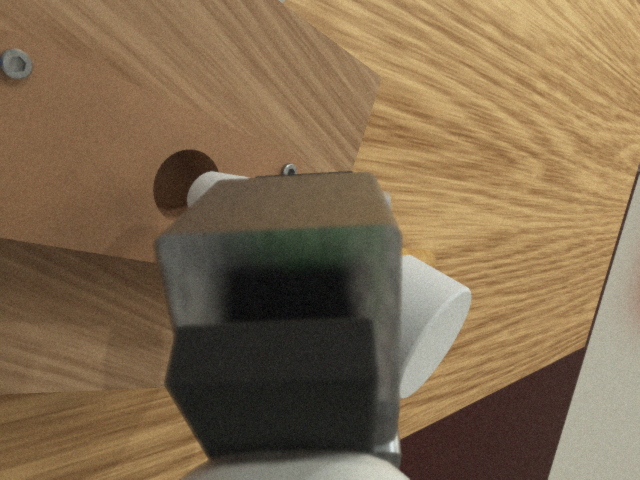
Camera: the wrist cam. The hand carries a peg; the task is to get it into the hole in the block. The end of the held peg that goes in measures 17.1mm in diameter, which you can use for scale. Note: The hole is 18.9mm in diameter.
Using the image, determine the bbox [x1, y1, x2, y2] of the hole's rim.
[153, 149, 220, 224]
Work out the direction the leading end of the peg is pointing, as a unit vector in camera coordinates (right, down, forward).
[-0.73, -0.46, 0.50]
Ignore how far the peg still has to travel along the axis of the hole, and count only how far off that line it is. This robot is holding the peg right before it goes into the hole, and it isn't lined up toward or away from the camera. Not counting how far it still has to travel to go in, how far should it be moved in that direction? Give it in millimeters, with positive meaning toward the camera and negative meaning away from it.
-1.1 mm
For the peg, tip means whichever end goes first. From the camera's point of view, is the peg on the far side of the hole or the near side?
The near side
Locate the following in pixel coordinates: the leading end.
[206, 193]
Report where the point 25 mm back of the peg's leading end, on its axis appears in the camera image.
[281, 242]
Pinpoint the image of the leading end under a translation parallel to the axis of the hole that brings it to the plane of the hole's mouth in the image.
[185, 185]
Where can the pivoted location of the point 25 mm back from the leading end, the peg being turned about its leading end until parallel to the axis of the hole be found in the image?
[274, 217]
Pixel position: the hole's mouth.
[188, 187]
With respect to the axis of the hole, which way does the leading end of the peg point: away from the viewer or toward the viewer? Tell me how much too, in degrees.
12° toward
